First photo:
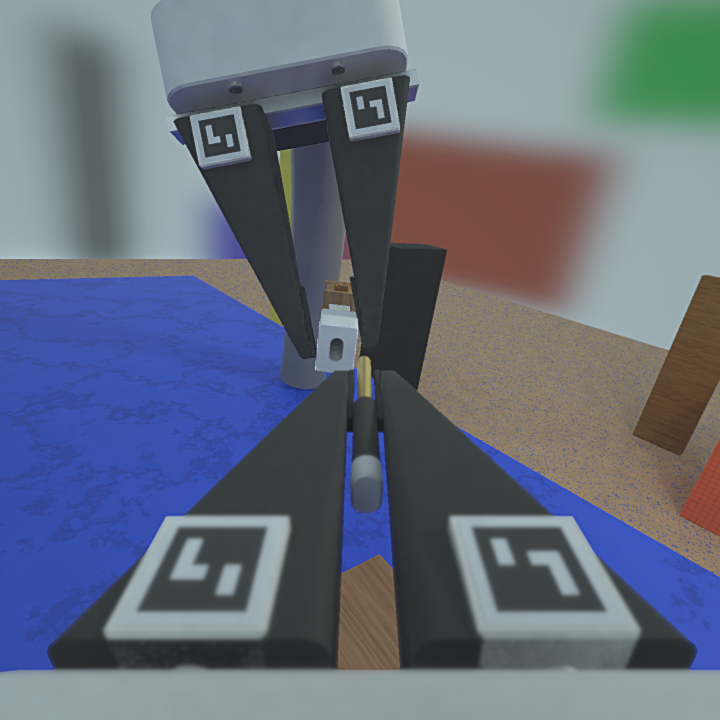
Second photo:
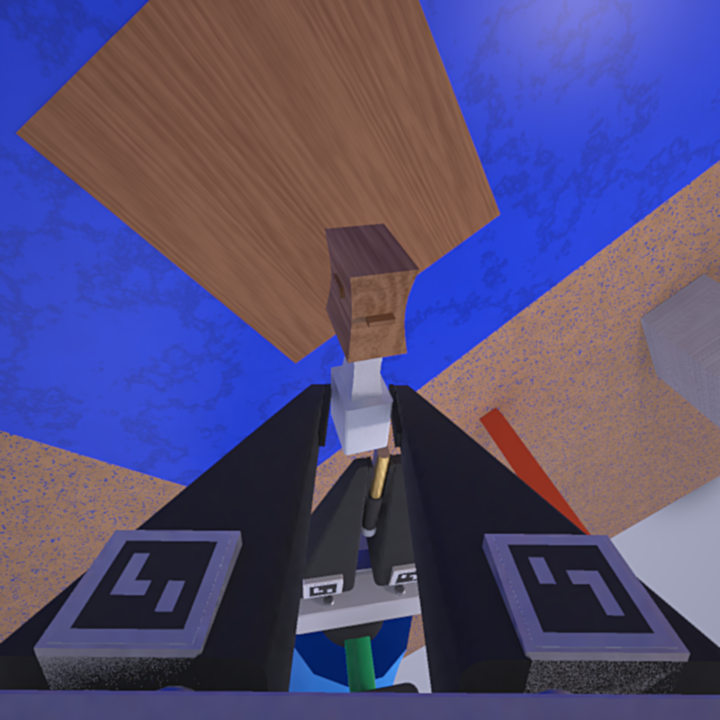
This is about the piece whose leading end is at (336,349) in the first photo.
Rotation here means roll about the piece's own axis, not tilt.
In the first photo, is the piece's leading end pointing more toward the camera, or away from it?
Toward
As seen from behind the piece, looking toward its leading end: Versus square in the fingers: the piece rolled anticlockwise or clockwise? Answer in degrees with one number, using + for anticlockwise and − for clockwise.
16.8
